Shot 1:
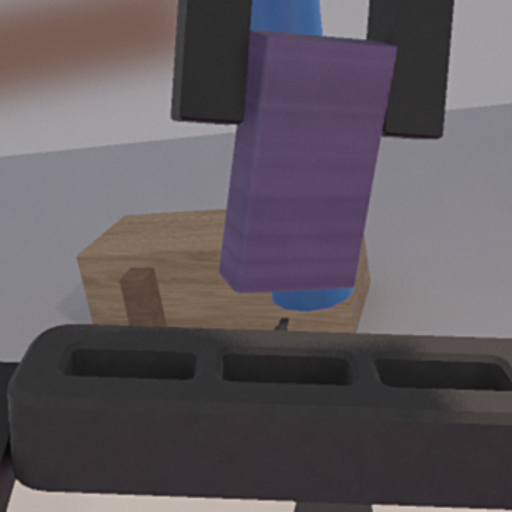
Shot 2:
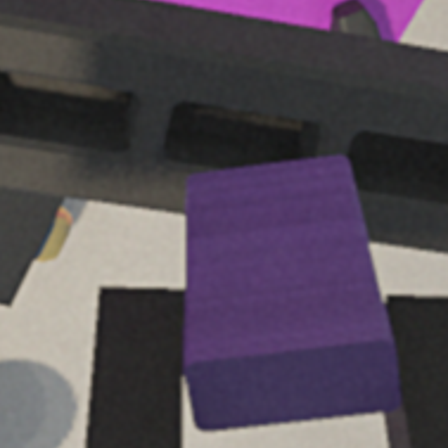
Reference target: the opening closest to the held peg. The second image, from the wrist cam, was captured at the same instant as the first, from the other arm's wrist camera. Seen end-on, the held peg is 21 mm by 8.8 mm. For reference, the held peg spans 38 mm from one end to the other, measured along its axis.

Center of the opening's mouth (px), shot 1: [286, 364]
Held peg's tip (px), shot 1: [286, 278]
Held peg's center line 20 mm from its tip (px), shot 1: [304, 158]
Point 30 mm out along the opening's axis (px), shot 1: [295, 194]
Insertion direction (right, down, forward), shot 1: [-0.02, 0.96, 0.27]
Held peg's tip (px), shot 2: [270, 195]
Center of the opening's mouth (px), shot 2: [243, 145]
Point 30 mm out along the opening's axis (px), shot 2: [275, 267]
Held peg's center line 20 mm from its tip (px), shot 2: [280, 283]
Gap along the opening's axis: 16.6 mm
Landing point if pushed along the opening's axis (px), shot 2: [252, 133]
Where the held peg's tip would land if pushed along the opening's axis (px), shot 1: [282, 370]
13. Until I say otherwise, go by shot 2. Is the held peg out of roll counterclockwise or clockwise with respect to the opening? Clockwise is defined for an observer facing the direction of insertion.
Counterclockwise
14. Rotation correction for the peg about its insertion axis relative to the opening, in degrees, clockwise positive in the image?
+21
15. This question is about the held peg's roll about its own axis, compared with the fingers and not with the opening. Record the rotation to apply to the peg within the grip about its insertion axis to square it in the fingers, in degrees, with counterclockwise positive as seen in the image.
-10°
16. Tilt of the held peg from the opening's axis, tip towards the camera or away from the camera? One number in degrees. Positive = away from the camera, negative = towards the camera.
+3
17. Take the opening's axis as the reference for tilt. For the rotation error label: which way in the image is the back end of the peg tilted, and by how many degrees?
Left, 5°
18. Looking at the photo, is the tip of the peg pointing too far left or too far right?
It's pointing too far right.
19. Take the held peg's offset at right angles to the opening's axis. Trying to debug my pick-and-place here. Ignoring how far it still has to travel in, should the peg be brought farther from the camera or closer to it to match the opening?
Farther
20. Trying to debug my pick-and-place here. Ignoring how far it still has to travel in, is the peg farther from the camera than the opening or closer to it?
Closer
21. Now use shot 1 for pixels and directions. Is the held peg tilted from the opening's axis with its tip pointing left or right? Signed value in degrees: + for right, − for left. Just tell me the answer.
-5
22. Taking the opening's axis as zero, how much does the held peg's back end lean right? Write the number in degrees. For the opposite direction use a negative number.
+5
